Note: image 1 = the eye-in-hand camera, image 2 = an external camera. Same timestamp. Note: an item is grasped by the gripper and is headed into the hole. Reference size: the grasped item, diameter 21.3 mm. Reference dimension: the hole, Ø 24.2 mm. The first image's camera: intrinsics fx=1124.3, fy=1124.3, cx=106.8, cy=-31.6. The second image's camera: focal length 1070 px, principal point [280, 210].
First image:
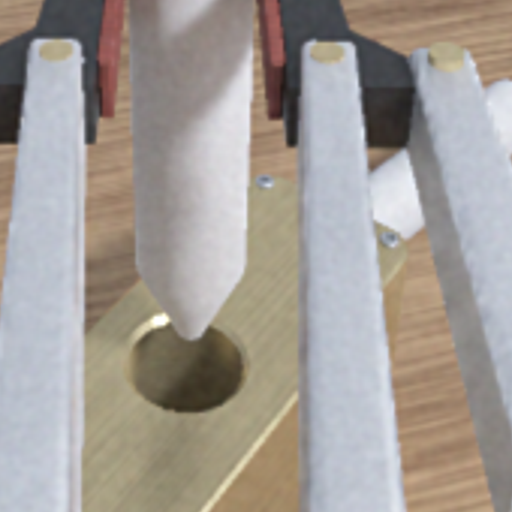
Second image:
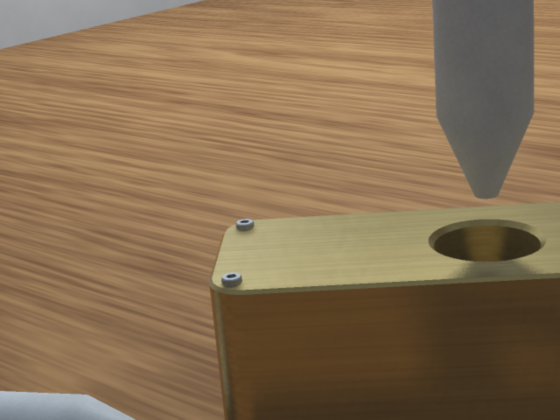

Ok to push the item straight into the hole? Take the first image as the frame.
Yes. It's lined up and straight, so slide it straight in.
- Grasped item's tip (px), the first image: [189, 329]
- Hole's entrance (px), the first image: [185, 360]
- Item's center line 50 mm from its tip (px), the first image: [190, 134]
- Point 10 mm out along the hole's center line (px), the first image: [185, 326]
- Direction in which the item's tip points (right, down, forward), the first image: [0.03, 0.87, 0.50]
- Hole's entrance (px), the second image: [486, 239]
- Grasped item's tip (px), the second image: [486, 195]
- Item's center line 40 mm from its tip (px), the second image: [482, 18]
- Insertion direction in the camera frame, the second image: [0.08, 0.94, 0.33]
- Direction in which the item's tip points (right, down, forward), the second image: [0.08, 0.94, 0.33]
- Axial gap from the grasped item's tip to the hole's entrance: 10.3 mm
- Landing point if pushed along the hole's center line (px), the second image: [487, 237]
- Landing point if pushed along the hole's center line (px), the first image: [189, 364]
